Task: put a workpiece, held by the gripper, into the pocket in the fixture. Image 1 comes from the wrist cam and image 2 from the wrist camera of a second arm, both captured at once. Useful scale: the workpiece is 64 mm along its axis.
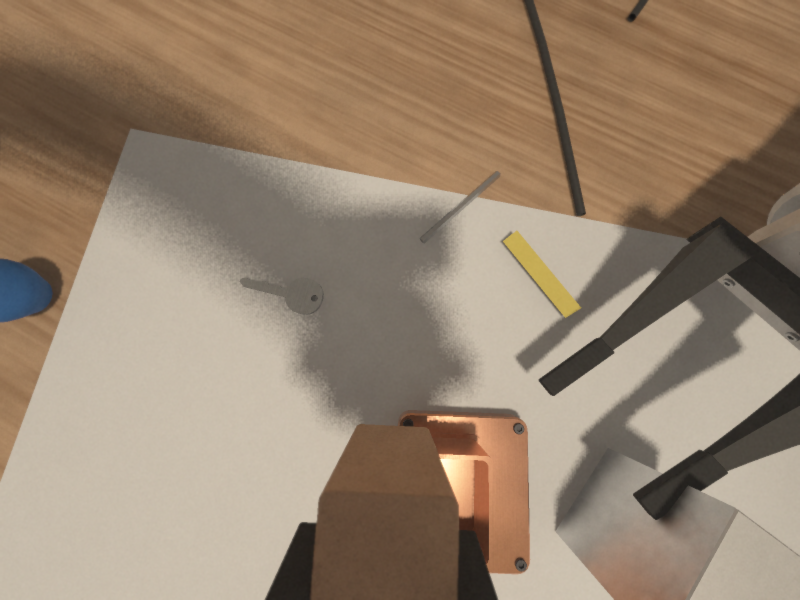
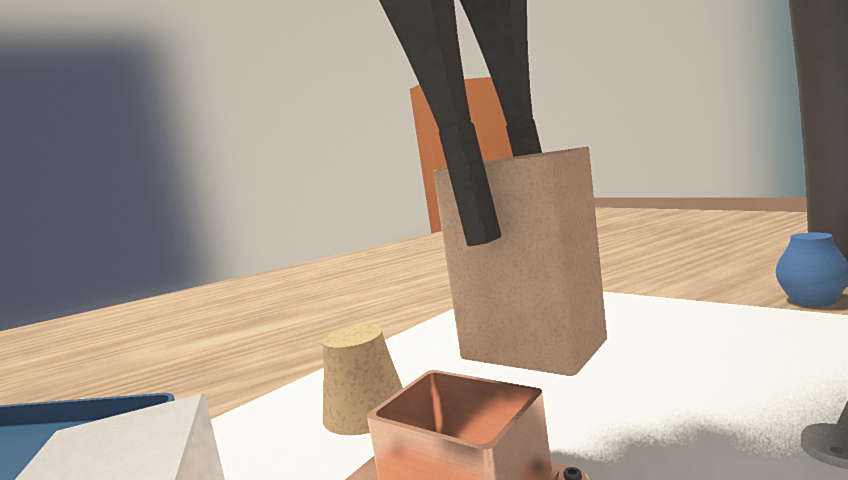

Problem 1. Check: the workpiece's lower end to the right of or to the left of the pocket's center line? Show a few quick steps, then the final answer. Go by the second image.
Tip at [533, 348], pocket at [454, 402]
Gap along the axis ≈ 9.4 mm
Pushed straight in, it lands at [536, 374]
Its miss has a component of 85.2 px to the right
Scale that way ≈ 3.07 px/mm
Offset = 85.2 / 3.07 = 27.8 mm
=> Right
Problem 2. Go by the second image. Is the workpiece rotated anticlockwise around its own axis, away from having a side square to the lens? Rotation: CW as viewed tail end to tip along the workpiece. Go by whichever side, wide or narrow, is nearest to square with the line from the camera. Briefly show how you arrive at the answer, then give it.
Across its tip, its midline runs from [481, 341] to [593, 356]
Square to the camera, that would run from [473, 352] to [596, 343]
So it's rolled about 28° clockwise
=> No
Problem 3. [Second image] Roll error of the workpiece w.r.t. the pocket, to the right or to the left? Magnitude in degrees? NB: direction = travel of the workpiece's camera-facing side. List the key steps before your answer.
Across its tip, its midline runs from [481, 341] to [593, 356]
Matched to the pocket, that would run from [481, 341] to [594, 355]
So it's rolled about 1° to the left
=> Left, 1°
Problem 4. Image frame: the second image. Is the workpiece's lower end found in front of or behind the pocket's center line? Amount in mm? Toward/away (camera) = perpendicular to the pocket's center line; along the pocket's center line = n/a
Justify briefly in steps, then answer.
The second image: tip at [533, 348], pocket at [454, 402]
The first image: tip at [390, 477], pocket at [450, 511]
Let g be the gap along the axis, d the offset away from the second image's camera, and s the offset to the right in the second image
s ≈ 27.8 mm
In the second image it looks 13.6 mm out along the axis: 0.89 g + 0.46 d - 0.04 s = 13.6
In the first image it looks -19.2 mm across the axis (right is positive): -0.98 d - 0.19 s = -19.2
Solving: g = 9.2 mm, d = 14.2 mm
=> Behind, 14.2 mm
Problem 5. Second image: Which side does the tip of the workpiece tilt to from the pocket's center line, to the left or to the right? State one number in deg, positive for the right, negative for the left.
0
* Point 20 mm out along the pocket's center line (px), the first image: [459, 538]
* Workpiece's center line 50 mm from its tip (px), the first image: [386, 555]
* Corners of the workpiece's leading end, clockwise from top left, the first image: [355, 423], [430, 427], [426, 533], [348, 529]
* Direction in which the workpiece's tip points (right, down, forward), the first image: [-0.01, 0.15, 0.99]
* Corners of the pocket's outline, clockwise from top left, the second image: [371, 414], [431, 371], [537, 390], [486, 446]
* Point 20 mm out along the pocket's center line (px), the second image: [445, 343]
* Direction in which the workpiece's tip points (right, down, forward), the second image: [0.15, 0.98, 0.16]
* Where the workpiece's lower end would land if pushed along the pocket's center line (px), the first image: [390, 468]
